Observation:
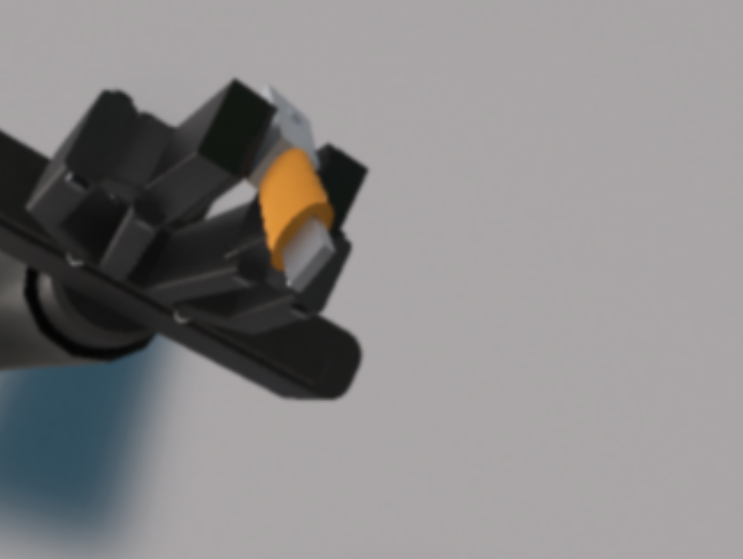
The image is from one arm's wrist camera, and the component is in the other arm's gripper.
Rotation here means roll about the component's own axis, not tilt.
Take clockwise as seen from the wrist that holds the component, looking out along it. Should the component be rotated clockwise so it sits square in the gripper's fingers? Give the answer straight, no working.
Yes
